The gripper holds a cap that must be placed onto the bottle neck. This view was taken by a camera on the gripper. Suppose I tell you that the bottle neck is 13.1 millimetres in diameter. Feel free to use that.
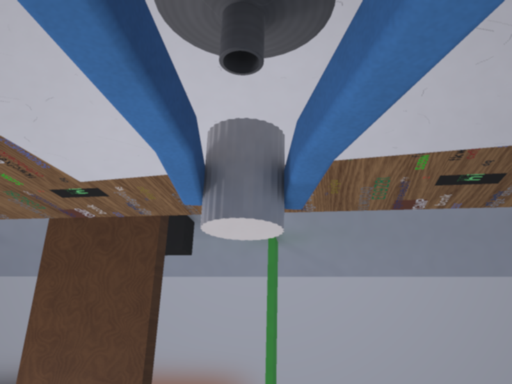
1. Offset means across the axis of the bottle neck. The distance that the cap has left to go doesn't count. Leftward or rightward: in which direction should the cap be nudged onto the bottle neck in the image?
Leftward
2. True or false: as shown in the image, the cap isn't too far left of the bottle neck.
True
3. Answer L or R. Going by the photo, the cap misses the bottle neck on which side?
R
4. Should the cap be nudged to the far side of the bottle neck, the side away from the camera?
Yes
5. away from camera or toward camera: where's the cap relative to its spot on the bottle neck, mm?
toward camera, 5.5 mm
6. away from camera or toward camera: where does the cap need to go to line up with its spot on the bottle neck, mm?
away from camera, 5.5 mm
